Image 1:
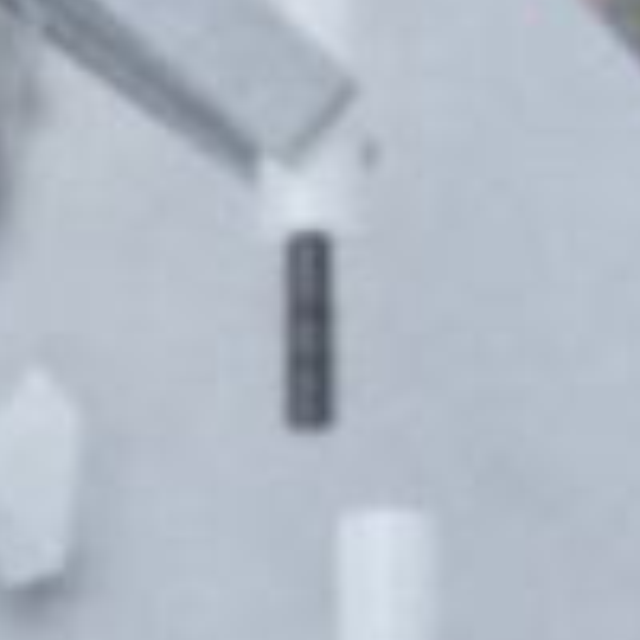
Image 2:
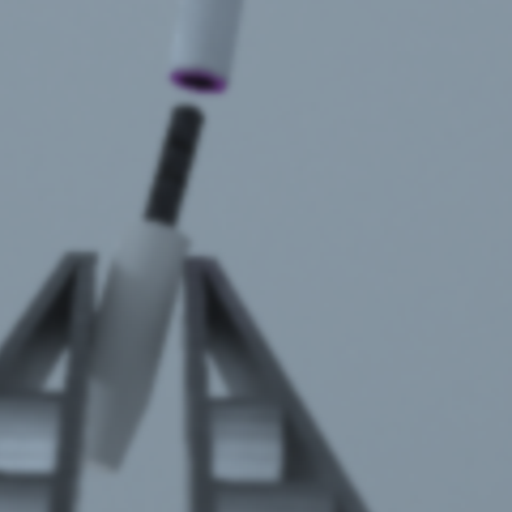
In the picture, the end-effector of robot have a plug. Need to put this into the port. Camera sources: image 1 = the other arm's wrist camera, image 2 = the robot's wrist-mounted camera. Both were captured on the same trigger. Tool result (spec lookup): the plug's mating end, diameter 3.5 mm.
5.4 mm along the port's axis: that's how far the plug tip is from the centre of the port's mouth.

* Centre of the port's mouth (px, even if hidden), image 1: [389, 510]
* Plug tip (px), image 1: [310, 431]
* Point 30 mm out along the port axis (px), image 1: [395, 91]
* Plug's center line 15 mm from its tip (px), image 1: [309, 219]
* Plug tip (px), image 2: [190, 108]
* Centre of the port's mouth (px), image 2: [198, 81]
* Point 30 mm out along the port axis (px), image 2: [148, 354]
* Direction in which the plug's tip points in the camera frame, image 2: [0.26, -0.83, 0.48]
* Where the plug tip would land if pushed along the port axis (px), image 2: [198, 61]
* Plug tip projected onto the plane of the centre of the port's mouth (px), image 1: [308, 509]

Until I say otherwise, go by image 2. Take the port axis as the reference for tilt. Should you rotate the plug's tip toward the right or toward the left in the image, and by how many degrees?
Toward the left, 4°

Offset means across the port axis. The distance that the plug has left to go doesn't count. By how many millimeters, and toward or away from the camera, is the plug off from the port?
5.7 mm toward the camera.

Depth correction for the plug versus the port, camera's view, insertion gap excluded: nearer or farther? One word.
farther

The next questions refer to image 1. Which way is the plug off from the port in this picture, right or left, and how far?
Left, 5.7 mm
